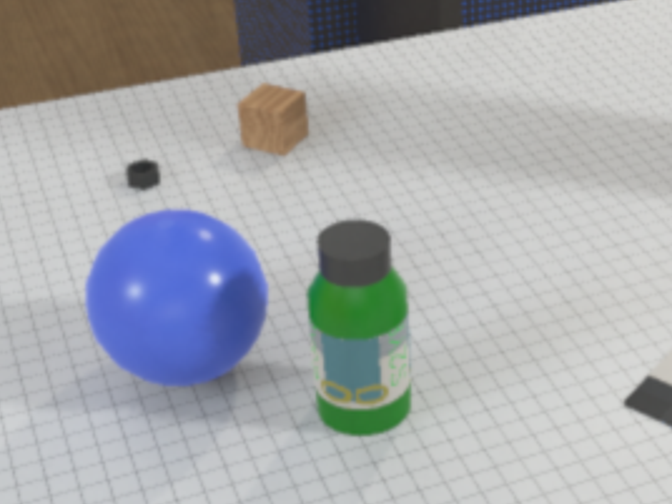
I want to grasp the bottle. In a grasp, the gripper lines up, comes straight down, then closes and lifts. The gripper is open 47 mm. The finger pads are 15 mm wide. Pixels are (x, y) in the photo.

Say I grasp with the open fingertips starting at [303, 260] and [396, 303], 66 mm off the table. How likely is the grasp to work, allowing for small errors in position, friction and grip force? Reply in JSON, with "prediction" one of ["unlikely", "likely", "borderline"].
{"prediction": "likely"}
